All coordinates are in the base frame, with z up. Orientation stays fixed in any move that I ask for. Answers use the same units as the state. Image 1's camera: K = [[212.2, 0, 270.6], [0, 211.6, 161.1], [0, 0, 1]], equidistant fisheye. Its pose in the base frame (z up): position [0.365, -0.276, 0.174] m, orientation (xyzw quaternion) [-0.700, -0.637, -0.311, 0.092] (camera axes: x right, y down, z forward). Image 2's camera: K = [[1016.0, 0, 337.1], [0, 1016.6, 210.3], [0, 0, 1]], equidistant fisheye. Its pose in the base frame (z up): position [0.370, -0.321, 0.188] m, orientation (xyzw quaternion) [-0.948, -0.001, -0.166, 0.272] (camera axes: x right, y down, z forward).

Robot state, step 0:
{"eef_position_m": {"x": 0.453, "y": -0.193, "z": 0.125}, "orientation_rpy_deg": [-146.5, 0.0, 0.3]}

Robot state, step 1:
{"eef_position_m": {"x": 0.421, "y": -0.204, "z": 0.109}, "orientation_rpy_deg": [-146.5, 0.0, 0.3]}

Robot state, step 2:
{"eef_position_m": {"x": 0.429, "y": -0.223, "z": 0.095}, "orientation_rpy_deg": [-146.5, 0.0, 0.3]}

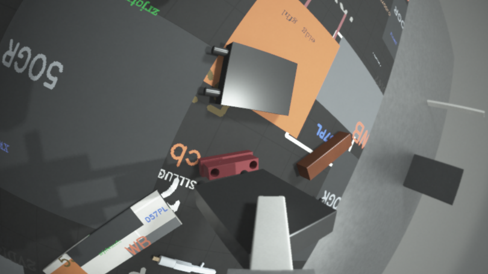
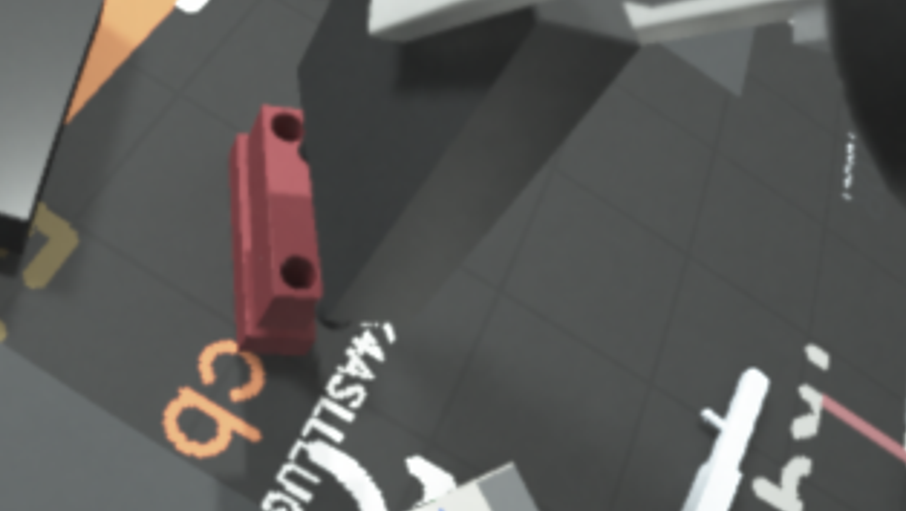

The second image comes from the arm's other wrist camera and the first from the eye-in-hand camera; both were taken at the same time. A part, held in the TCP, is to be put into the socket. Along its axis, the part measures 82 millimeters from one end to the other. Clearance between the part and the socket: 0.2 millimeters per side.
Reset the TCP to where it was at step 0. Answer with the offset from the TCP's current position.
{"x": 0.024, "y": 0.030, "z": 0.030}
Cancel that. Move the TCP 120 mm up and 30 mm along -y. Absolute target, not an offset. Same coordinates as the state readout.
{"x": 0.429, "y": -0.253, "z": 0.215}
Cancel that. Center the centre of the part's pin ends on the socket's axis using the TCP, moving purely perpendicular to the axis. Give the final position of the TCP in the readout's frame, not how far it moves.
{"x": 0.429, "y": -0.207, "z": 0.095}
